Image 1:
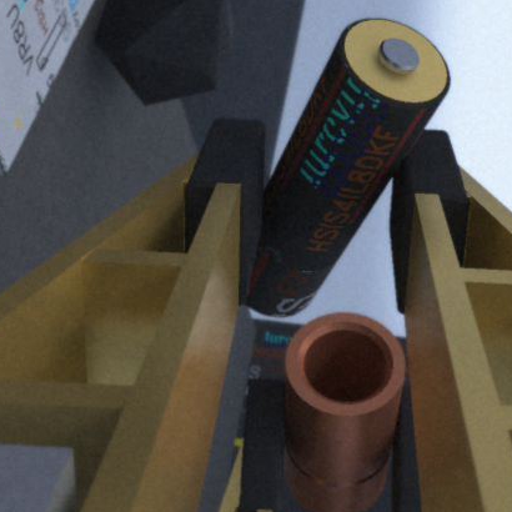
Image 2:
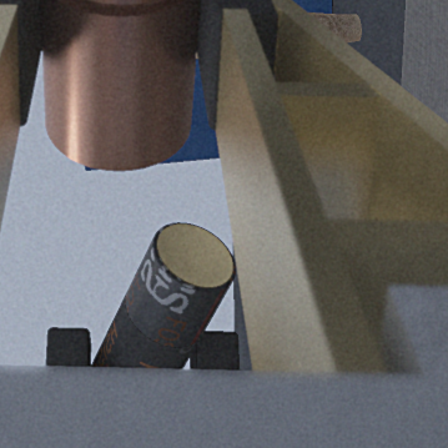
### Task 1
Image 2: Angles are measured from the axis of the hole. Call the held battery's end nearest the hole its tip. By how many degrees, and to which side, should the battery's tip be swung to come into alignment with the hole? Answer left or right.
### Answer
17 degrees, left

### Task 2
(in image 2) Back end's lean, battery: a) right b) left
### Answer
b

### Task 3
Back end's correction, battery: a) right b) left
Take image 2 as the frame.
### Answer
a

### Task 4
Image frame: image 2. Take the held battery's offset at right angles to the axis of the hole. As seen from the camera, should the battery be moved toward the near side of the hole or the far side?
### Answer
far

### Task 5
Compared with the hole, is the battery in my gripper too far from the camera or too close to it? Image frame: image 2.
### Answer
It's too close to the camera.

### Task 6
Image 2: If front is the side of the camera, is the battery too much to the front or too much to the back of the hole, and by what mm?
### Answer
Too much to the front, 1 mm.

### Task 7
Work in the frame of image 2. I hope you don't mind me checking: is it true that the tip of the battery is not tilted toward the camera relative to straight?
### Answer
Yes

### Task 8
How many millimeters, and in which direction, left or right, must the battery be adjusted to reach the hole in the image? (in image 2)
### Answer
13 mm, left

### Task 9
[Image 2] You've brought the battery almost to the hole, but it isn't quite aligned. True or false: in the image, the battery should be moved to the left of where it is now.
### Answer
True
